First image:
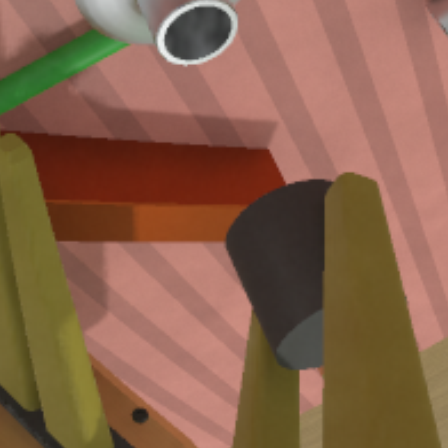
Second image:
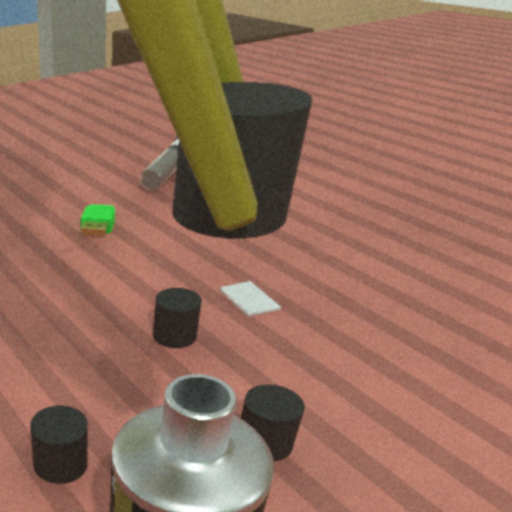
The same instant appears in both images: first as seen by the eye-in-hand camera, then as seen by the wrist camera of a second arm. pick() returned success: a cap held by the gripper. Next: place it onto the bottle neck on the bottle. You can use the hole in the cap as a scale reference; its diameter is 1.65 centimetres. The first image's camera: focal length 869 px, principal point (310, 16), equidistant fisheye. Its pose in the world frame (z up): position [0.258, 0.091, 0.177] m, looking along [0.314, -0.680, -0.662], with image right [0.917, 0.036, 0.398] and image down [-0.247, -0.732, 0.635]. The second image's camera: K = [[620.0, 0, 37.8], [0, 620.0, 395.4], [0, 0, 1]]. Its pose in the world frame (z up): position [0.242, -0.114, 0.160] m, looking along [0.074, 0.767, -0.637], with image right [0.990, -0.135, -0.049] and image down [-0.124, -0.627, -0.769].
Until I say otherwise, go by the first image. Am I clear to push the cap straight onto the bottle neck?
Yes. It's lined up and straight, so guide it straight on.
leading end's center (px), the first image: (287, 222)
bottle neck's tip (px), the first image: (198, 33)
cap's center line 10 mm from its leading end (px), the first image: (314, 277)
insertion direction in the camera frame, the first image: [-0.40, -0.63, 0.66]
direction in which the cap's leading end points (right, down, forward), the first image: [-0.40, -0.63, 0.66]
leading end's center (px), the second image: (228, 215)
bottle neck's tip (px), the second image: (200, 394)
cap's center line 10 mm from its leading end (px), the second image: (236, 157)
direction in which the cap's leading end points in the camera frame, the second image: [0.05, 0.77, 0.64]
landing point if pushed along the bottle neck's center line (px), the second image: (200, 396)
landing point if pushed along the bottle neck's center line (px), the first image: (197, 35)
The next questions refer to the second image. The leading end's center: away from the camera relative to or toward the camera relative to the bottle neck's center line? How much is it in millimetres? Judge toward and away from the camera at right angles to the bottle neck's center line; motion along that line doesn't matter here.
0.5 mm toward
